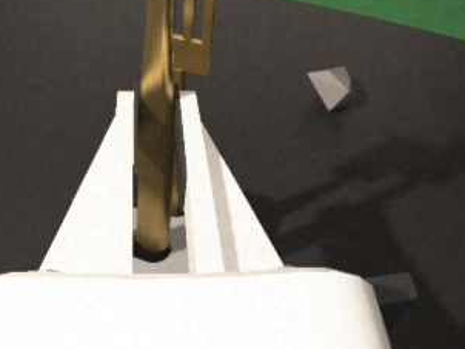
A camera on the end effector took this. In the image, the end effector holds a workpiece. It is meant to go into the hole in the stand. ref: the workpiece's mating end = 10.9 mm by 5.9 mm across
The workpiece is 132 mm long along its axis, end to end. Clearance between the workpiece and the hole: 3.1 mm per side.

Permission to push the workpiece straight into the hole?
Yes. It's lined up and straight, so guide it straight in.
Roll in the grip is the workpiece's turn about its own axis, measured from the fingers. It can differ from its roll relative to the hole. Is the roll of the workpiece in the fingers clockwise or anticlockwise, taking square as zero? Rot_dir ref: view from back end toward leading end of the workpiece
Clockwise
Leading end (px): [152, 247]
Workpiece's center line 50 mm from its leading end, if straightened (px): [155, 137]
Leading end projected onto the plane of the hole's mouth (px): [152, 247]
